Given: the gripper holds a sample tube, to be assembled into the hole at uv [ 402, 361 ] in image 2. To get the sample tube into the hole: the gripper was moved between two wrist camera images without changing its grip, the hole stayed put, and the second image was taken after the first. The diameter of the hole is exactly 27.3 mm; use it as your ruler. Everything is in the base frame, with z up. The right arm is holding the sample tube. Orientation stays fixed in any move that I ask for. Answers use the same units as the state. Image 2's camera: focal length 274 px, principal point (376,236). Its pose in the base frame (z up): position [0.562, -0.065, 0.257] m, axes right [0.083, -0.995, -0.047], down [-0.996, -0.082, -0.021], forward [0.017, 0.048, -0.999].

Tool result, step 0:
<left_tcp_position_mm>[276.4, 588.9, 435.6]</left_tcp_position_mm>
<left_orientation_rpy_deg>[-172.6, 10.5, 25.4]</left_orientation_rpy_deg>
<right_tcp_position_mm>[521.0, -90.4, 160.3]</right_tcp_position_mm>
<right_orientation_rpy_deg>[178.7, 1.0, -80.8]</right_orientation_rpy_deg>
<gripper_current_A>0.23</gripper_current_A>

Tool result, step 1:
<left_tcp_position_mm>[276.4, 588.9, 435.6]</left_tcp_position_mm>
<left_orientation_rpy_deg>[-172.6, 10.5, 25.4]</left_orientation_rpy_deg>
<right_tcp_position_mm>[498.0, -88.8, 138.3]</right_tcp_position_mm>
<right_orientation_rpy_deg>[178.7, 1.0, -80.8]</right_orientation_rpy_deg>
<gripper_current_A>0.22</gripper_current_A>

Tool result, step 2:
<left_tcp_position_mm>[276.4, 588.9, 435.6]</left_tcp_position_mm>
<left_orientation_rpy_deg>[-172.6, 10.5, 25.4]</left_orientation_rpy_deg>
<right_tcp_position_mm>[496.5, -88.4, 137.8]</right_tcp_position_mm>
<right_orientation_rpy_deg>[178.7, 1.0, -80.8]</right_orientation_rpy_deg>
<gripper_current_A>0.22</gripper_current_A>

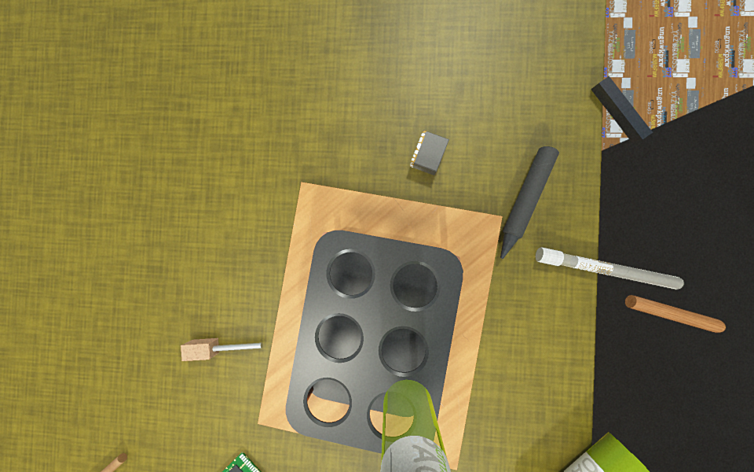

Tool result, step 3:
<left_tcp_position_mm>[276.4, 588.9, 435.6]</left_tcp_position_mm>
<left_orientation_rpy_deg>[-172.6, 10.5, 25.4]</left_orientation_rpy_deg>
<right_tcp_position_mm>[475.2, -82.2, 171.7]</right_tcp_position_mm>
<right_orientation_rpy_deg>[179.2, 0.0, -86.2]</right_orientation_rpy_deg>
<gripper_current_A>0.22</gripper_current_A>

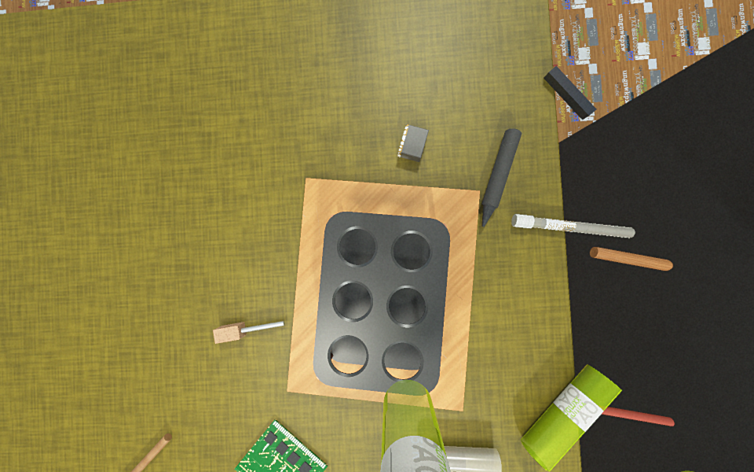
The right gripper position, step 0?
[521.0, -90.4, 160.3]
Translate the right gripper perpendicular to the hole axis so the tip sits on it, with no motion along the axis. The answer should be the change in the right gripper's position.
[0.0, 0.3, 0.0]
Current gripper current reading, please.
0.22 A
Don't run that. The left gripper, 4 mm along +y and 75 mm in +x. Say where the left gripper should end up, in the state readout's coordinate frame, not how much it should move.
[351.4, 592.9, 435.6]
